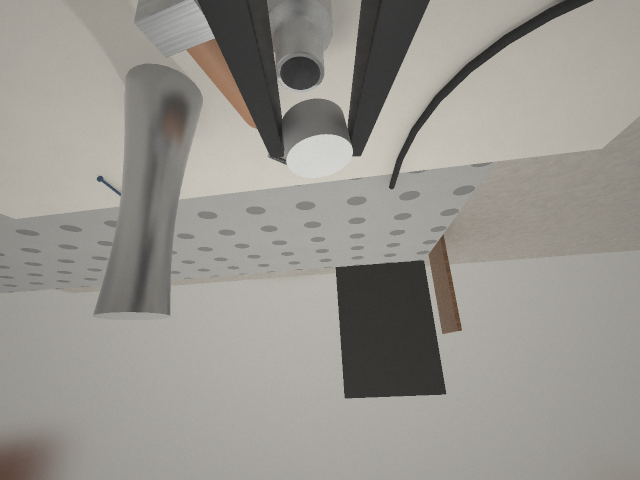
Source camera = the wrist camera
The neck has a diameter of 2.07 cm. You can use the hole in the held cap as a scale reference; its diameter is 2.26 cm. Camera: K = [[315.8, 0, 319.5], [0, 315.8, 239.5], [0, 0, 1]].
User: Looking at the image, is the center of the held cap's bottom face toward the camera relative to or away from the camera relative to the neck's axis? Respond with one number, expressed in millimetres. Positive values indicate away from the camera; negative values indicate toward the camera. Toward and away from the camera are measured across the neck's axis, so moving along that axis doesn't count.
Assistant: 5.3

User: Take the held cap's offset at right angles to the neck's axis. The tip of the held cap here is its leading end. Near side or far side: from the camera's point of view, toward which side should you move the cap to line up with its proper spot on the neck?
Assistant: Near side

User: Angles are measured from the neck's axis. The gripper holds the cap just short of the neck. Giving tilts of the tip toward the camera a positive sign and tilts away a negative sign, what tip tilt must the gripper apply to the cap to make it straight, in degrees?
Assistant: +4°

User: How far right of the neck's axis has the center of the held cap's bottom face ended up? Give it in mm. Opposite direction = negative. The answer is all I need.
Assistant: 4.3

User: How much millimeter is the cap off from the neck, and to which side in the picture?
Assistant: 4.3 mm to the right

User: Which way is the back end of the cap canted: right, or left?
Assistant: It's canted right.

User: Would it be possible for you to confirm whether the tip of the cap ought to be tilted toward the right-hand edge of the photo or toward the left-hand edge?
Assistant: It ought to be tilted toward the right-hand edge.

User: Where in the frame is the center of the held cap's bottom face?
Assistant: (312, 123)

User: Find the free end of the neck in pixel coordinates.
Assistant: (300, 74)

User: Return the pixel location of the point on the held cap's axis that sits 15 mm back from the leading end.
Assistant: (318, 152)

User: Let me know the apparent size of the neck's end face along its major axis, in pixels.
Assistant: 47 px

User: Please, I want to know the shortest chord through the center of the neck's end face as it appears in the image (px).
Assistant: 39 px

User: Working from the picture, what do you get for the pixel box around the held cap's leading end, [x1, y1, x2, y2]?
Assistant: [281, 97, 344, 145]

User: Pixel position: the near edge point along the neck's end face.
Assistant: (298, 53)

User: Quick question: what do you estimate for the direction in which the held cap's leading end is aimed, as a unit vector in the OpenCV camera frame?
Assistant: [-0.17, -0.91, 0.39]

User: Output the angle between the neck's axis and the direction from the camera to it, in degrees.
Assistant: 43°

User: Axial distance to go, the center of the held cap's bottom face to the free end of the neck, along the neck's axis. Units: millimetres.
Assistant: 21.4 mm

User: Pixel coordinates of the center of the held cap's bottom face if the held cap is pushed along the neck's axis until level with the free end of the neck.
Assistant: (310, 83)

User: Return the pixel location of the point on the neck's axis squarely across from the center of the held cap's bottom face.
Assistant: (301, 115)

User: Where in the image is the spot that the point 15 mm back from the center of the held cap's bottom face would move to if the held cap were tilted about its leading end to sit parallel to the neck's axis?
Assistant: (314, 154)

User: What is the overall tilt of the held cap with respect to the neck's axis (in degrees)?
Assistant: 8°
